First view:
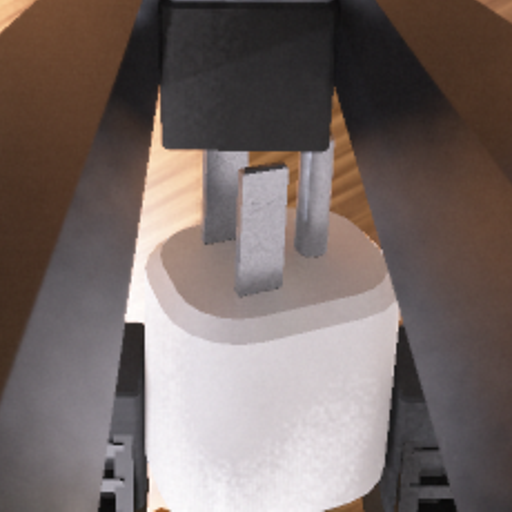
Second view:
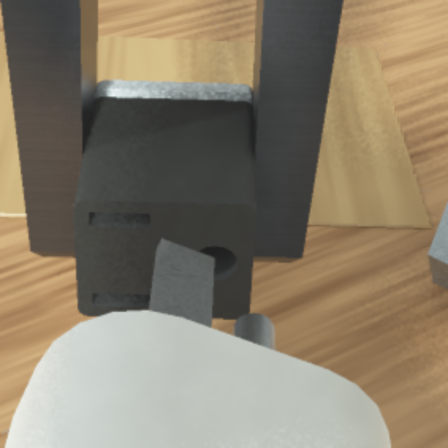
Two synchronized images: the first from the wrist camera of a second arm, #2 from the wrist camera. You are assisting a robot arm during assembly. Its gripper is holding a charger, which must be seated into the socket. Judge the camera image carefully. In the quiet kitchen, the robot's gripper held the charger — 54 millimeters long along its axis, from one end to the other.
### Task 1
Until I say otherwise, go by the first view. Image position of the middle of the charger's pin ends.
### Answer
(279, 138)

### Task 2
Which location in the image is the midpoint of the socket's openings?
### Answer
(243, 108)

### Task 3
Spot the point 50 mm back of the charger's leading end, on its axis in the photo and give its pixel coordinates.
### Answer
(264, 436)

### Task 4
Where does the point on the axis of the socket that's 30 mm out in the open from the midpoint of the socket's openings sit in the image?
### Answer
(238, 279)

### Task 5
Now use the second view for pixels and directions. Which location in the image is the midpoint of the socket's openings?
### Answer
(164, 262)

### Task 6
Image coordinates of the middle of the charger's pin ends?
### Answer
(205, 310)

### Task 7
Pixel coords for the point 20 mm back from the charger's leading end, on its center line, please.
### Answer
(199, 443)

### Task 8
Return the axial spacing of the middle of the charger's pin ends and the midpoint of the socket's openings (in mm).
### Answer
5.8 mm

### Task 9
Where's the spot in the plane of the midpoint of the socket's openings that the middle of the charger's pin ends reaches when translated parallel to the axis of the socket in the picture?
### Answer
(207, 272)

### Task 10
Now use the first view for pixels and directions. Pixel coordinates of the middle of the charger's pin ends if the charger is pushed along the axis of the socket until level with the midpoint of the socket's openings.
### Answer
(281, 102)

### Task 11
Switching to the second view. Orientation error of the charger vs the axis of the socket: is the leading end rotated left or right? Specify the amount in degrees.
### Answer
right, 1°

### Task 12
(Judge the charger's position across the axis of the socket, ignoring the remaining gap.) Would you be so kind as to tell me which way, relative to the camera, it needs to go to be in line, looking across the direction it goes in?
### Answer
Toward the camera

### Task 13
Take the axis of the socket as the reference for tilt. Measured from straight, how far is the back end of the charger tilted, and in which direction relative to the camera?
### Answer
9°, toward the camera

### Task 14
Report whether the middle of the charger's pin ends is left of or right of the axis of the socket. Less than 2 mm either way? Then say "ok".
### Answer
right

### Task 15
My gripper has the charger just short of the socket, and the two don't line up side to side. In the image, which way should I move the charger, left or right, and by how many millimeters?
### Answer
Left, 5.0 mm

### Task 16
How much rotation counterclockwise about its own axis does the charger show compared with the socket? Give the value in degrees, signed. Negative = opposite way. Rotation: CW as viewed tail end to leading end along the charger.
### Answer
-21

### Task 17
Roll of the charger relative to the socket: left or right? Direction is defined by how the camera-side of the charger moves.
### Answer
right

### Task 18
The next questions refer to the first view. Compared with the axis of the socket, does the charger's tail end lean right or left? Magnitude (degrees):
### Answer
0°
